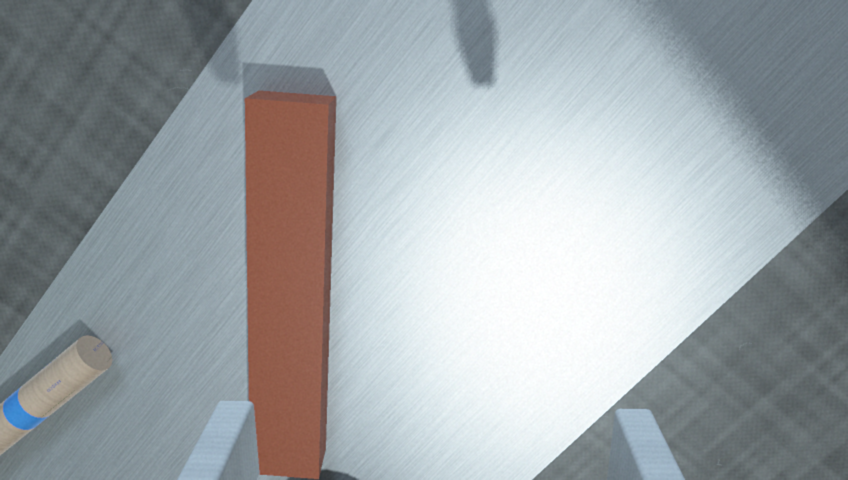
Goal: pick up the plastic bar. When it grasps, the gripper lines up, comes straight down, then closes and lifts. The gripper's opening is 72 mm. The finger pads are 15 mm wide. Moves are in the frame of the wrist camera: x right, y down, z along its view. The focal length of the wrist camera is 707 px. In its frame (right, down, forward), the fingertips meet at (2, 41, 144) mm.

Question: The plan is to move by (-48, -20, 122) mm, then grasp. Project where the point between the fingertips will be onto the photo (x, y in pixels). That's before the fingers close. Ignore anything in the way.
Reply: (301, 296)

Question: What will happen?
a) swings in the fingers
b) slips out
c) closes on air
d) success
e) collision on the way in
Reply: d

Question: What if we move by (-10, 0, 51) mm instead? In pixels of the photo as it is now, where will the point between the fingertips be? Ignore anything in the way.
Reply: (392, 389)

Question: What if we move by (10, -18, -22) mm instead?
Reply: (492, 374)

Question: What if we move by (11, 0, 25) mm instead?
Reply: (477, 412)

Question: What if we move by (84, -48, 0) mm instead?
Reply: (843, 204)

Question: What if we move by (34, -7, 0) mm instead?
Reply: (598, 406)

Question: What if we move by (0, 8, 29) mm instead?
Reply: (431, 442)

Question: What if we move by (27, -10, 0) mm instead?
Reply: (563, 392)
